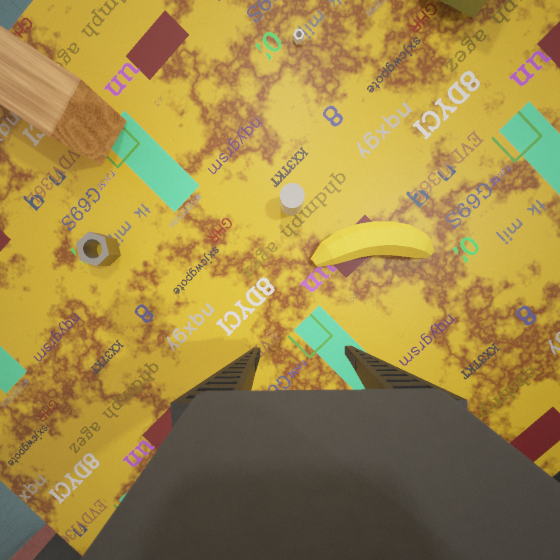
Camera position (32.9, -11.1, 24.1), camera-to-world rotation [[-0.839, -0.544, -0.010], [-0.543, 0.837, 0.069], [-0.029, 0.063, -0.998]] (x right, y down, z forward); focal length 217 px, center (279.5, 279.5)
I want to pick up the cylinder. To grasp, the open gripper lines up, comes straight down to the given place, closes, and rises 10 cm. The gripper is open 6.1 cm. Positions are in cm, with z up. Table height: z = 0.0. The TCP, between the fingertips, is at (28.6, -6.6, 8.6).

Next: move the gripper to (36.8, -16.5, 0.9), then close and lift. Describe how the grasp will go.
It's held firmly, and lifts cleanly.

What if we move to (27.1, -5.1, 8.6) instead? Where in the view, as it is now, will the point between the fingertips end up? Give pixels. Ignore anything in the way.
(307, 377)

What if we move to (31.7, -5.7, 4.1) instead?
(265, 321)

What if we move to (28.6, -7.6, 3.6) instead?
(304, 321)

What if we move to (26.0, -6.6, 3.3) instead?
(320, 343)

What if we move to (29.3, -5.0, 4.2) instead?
(283, 342)

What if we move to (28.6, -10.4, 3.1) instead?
(319, 296)

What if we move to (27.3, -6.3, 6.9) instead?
(311, 353)

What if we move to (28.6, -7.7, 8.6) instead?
(310, 338)
